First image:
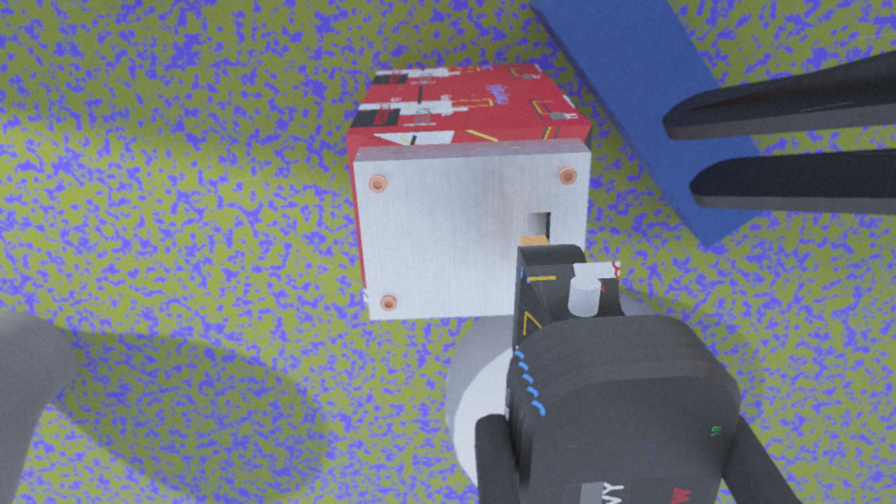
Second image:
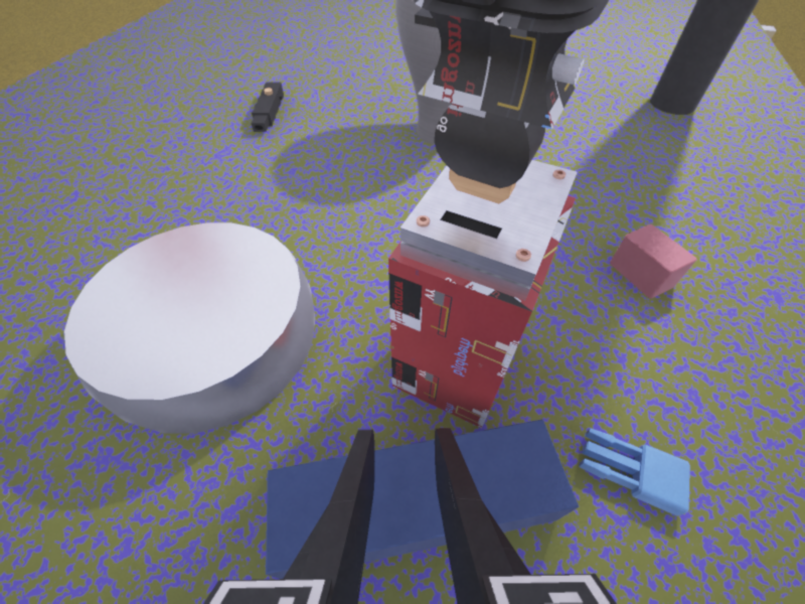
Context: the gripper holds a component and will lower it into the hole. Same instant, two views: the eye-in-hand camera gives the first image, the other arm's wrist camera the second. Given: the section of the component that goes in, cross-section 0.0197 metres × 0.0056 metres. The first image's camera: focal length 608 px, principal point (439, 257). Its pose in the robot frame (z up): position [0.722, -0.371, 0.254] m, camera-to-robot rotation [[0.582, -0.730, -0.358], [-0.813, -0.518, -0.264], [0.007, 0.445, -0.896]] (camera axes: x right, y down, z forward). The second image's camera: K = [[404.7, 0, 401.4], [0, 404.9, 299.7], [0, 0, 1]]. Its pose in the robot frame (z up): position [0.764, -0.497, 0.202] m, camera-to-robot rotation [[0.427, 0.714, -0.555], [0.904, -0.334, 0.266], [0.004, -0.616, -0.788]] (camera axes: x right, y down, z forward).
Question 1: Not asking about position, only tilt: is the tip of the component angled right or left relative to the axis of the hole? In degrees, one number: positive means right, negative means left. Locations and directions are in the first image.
-5

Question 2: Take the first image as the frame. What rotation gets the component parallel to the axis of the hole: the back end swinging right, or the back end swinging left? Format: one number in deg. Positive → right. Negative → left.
-5

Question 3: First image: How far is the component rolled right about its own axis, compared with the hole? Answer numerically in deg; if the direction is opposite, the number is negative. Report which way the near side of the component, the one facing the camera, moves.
2

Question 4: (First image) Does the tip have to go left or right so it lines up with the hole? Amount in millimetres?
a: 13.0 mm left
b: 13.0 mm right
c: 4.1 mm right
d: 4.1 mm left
c
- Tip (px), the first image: (526, 265)
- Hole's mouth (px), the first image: (538, 248)
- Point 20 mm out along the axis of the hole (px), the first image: (551, 285)
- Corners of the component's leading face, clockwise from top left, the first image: (519, 239), (536, 238), (532, 290), (516, 291)
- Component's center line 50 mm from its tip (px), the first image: (591, 397)
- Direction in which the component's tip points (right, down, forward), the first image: [-0.09, -0.44, 0.89]
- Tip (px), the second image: (479, 193)
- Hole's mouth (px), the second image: (470, 224)
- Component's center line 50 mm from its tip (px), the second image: (508, 11)
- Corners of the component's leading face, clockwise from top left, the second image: (461, 182), (503, 196), (498, 204), (456, 190)
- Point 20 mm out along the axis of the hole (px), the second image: (480, 171)
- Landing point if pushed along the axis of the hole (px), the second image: (475, 216)
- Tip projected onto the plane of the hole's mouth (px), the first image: (521, 248)

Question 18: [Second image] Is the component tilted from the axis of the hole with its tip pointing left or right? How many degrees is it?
Right, 1 degree

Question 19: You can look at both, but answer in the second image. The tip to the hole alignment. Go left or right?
Left
